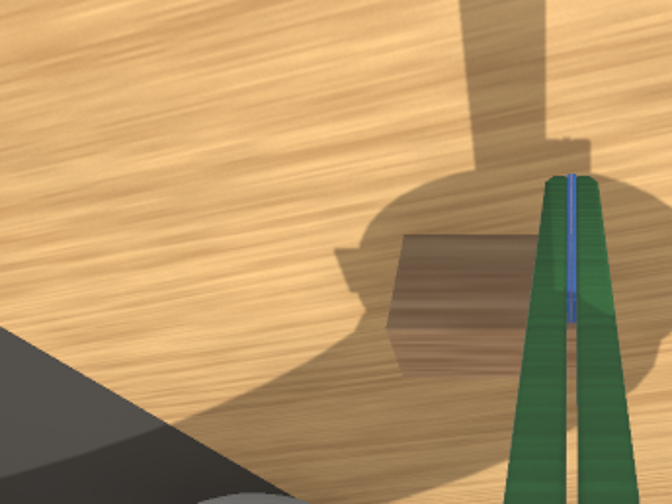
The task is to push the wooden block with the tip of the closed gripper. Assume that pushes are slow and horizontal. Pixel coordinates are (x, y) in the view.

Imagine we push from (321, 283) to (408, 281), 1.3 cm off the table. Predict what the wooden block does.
It slides, and turns clockwise by about 5° (seen from above).
